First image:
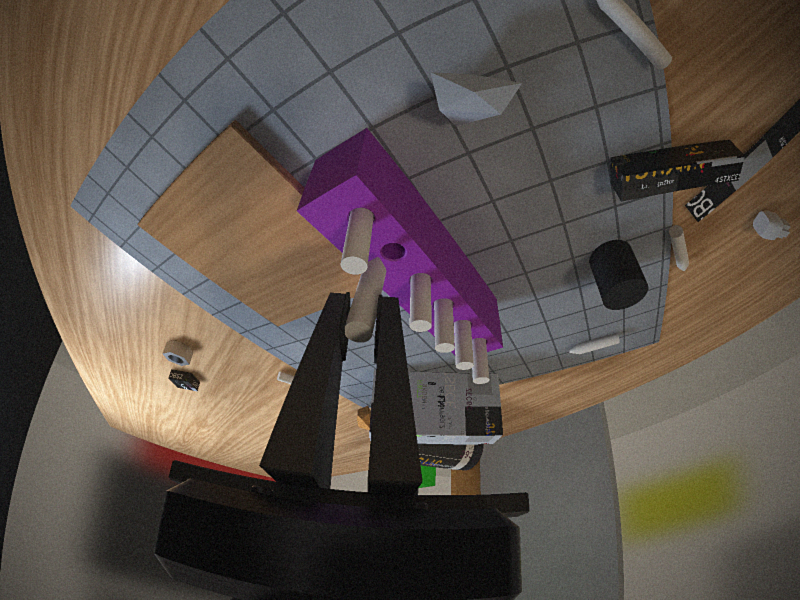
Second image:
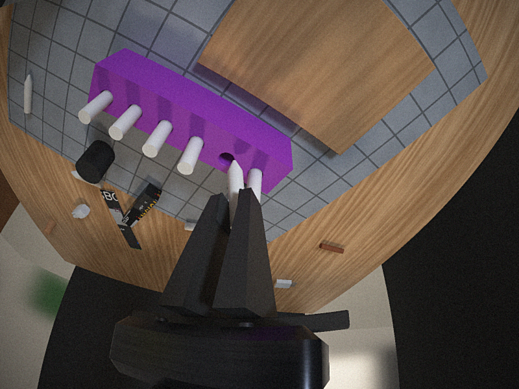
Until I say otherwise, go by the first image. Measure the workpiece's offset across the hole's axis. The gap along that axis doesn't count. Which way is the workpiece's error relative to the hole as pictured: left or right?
Left
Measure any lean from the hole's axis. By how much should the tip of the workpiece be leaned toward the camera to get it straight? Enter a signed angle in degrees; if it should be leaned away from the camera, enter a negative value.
15.6°
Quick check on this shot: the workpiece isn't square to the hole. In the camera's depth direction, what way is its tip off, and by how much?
Away from the camera, 15.6°
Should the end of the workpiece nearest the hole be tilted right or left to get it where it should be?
left
